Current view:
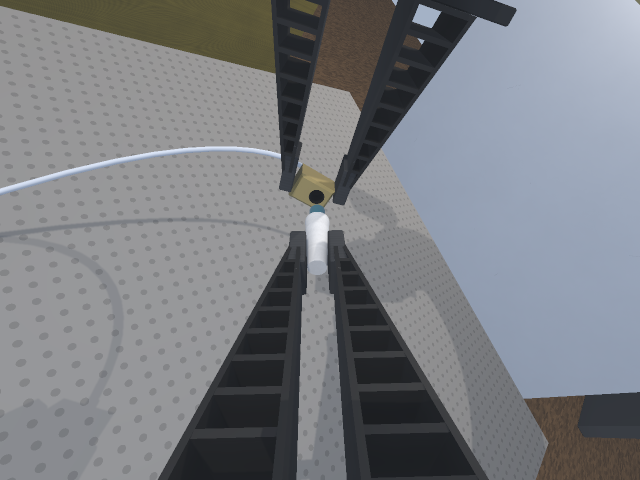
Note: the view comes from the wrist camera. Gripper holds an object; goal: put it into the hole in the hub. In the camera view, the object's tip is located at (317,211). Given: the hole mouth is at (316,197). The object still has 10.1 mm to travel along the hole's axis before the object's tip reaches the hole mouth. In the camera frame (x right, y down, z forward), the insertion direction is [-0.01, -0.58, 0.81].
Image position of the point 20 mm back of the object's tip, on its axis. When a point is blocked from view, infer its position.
(317,230)

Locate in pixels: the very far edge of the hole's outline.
(316,204)

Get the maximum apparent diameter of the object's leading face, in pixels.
15

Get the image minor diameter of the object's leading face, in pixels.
13

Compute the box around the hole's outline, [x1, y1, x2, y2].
[308, 189, 324, 203]

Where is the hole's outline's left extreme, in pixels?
(308,197)

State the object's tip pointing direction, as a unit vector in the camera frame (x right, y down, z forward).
[-0.01, -0.60, 0.80]

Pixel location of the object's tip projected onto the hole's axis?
(316,205)

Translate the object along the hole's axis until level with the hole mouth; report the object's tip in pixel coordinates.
(317,202)

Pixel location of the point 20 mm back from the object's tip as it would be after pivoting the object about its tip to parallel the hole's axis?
(317,229)

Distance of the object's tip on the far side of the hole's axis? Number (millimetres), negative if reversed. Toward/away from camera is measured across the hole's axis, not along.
4

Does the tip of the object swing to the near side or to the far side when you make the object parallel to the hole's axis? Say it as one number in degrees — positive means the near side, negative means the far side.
-1

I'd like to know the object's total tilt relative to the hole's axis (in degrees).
1
